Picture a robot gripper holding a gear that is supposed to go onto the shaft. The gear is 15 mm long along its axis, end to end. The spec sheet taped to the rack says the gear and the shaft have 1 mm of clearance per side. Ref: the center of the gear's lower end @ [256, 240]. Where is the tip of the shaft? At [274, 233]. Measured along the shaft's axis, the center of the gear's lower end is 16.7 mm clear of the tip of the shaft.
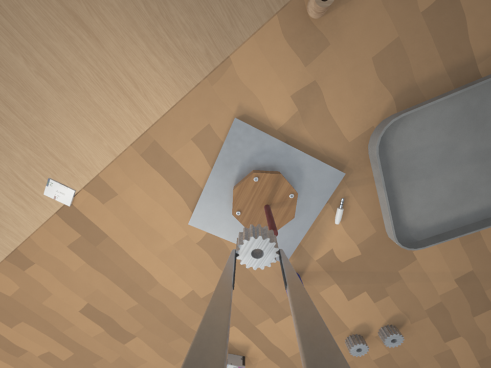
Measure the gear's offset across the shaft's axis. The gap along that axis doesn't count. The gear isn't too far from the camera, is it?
No, it isn't.

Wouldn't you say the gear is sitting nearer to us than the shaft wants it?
Yes

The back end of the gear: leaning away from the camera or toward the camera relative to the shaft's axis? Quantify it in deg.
away, 5 degrees

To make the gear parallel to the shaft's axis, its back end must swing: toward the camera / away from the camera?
toward
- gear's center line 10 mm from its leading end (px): [257, 249]
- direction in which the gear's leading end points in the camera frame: [0.01, -0.39, 0.92]
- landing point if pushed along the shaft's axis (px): [255, 229]
